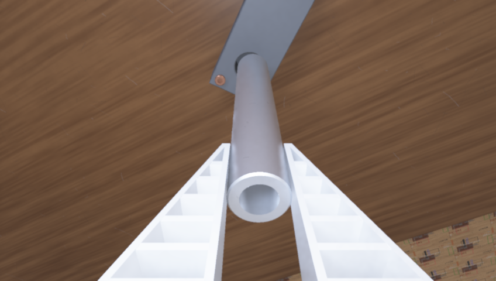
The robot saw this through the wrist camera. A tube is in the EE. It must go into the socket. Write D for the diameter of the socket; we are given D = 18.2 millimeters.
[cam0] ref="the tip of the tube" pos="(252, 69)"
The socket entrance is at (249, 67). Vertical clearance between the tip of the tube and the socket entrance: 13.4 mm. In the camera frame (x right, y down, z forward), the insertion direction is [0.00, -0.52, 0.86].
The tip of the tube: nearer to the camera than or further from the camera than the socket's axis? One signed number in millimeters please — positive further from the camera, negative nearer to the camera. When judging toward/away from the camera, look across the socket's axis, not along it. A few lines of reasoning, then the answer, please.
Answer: Tip at (252, 69), socket at (249, 67)
Gap along the axis ≈ 13.4 mm
Pushed straight in, it lands at (252, 62)
Its miss has a component of 5.2 px nearer to the camera
Scale that way ≈ 1.58 px/mm
Offset = 5.2 / 1.58 = 3.3 mm
Answer: -3.3
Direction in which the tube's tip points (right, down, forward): [0.00, -0.52, 0.86]
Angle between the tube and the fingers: 1°
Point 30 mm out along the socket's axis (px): (249, 85)
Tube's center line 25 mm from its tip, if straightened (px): (253, 84)
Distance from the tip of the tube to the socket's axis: 3.8 mm
